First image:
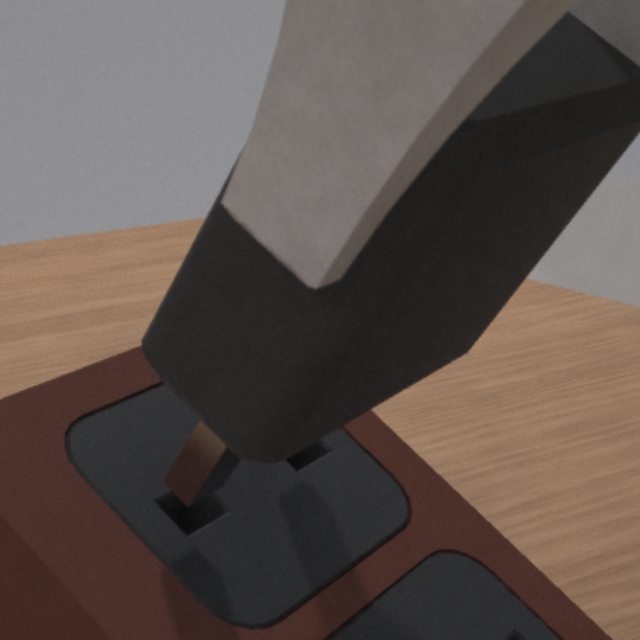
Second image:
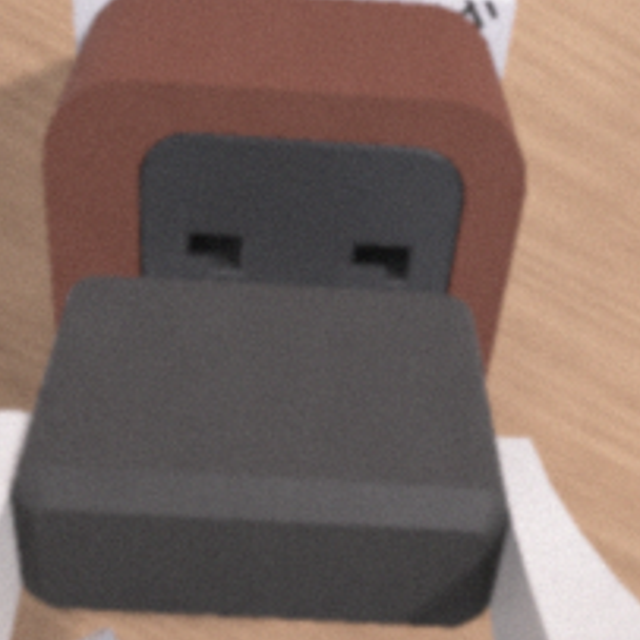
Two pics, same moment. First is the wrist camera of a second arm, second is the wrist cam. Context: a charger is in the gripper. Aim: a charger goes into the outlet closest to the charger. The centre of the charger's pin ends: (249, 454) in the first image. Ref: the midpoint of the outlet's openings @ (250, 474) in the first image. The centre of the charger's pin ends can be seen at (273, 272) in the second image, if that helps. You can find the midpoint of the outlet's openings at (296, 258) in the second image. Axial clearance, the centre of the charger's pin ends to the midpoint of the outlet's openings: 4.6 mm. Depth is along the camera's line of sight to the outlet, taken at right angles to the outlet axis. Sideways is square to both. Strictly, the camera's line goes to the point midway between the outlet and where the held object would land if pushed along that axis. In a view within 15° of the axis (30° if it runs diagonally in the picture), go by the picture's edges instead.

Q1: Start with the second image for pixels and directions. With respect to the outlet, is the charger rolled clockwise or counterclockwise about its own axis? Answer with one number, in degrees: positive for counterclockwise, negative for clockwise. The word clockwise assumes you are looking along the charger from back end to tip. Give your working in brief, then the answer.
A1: Across its tip, its midline runs from (162, 266) to (383, 278)
Matched to the outlet, that would run from (162, 265) to (382, 279)
So it's rolled about 0°
So: 0
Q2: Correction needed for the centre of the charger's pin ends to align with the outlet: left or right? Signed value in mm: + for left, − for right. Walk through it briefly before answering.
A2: Tip at (273, 272), outlet at (296, 258)
Gap along the axis ≈ 4.6 mm
Pushed straight in, it lands at (274, 254)
Its miss has a component of 22.7 px left
Scale that way ≈ 7.61 px/mm
Offset = 22.7 / 7.61 = 3.0 mm
So: -3.0
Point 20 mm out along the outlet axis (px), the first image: (329, 357)
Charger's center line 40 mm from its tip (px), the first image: (433, 179)
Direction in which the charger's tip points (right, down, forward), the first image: [-0.42, 0.65, 0.63]
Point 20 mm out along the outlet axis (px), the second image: (294, 344)
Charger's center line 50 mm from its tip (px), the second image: (259, 541)
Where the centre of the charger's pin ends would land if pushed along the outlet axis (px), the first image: (232, 479)
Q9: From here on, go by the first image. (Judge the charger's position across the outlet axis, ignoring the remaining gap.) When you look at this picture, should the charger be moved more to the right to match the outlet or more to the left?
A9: right
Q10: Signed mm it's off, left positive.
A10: 1.4 mm
